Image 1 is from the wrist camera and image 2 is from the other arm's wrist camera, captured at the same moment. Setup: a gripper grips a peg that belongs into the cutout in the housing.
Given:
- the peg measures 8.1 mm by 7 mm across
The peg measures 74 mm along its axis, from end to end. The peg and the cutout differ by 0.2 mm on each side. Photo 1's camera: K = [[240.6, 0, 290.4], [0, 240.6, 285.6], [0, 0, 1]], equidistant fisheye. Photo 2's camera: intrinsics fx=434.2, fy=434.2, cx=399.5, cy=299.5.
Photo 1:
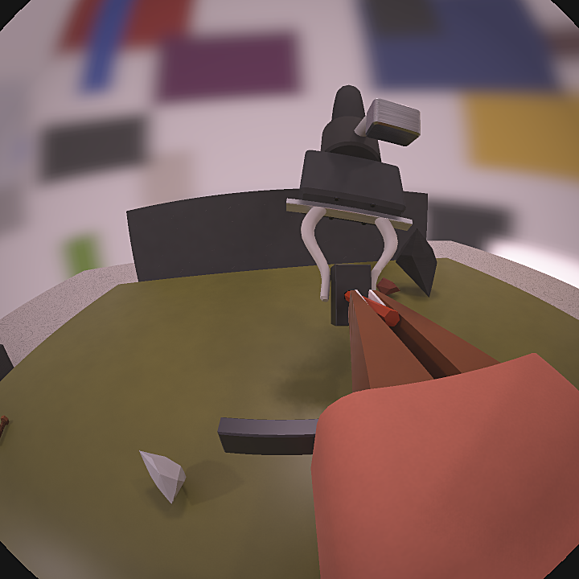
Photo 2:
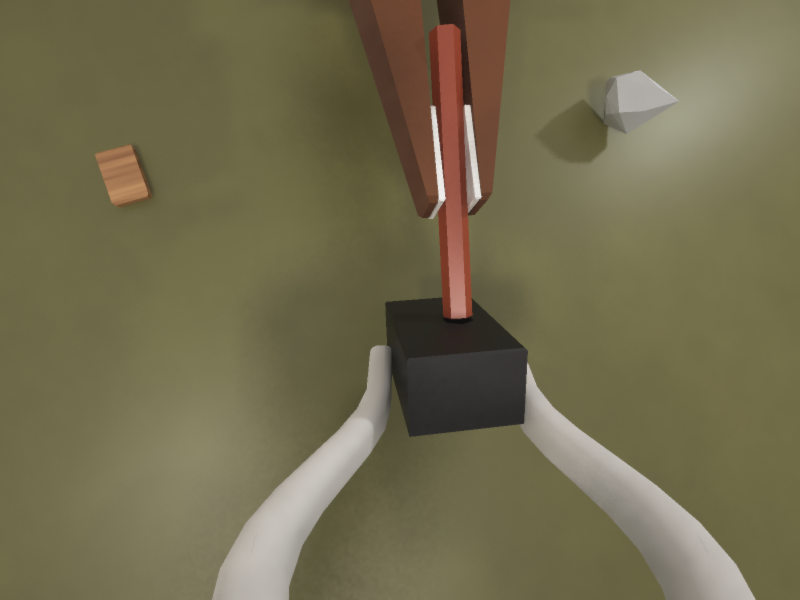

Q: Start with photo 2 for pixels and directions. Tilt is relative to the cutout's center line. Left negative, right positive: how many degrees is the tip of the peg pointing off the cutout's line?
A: 3°
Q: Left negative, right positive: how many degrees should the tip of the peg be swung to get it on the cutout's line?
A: -3°
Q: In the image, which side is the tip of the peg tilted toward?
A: Right
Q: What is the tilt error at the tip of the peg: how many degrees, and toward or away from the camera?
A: 9° toward the camera
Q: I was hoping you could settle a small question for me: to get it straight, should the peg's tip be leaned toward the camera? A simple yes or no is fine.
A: No
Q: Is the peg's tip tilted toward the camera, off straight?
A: Yes.
